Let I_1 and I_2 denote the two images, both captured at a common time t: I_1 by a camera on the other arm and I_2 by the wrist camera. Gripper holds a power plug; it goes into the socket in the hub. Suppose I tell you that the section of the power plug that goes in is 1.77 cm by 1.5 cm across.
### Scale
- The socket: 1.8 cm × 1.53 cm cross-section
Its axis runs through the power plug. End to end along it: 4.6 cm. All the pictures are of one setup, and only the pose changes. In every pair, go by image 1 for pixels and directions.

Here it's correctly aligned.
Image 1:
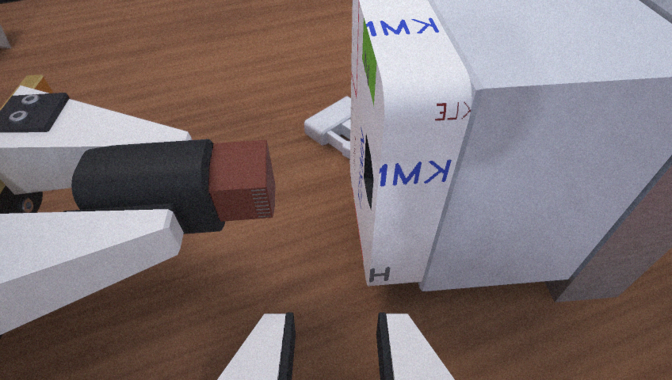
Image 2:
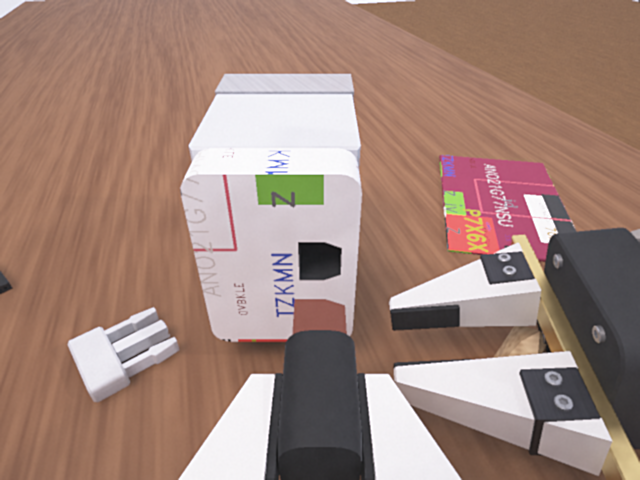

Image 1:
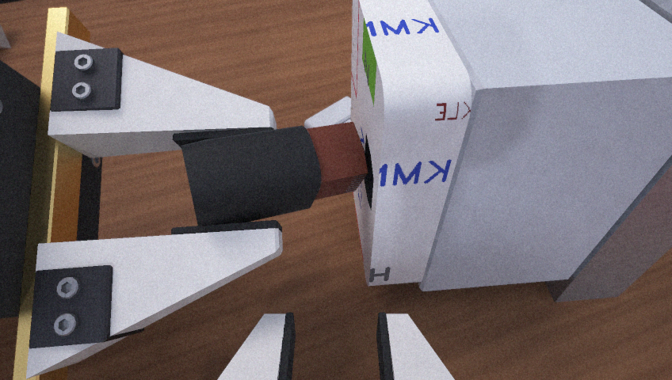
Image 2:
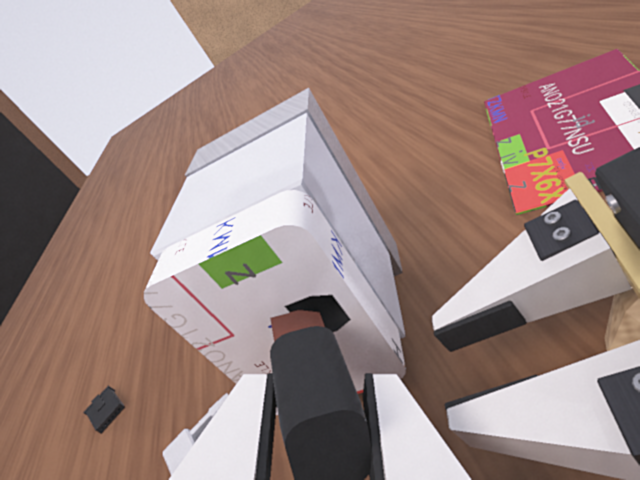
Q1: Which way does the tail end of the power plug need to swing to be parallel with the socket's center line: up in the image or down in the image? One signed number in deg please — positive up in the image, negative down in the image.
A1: +6
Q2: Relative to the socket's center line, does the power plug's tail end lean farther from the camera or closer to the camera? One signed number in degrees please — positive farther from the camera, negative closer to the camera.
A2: -18
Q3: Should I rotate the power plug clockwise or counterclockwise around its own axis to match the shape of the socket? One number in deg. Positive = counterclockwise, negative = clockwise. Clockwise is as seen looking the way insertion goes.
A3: +20
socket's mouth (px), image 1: [368, 175]
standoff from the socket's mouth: 3.2 mm

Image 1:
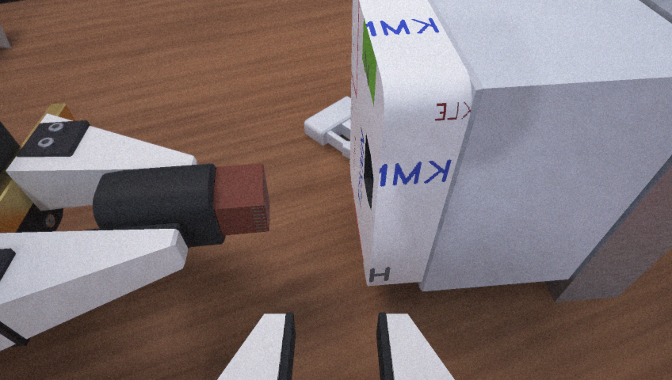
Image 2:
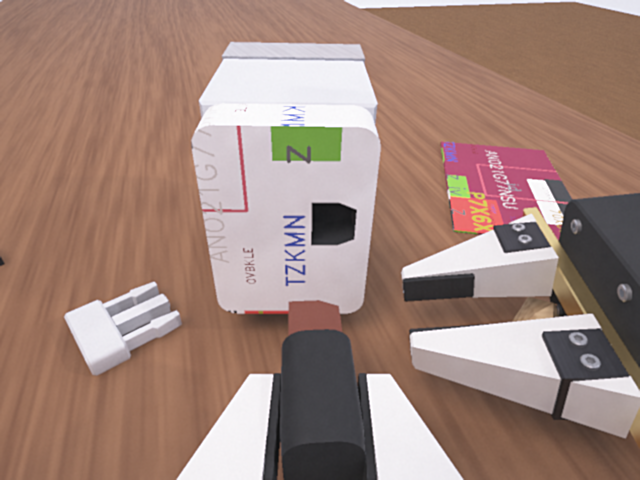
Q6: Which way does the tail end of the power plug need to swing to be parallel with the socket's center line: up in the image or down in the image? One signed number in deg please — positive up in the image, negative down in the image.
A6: +1
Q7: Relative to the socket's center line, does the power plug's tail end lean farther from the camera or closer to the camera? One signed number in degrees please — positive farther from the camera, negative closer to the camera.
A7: -3
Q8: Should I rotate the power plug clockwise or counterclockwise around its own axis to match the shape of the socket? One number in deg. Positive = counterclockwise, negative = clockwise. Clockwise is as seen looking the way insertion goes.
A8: -1
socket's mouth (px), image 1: [368, 175]
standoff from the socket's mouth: 30.4 mm
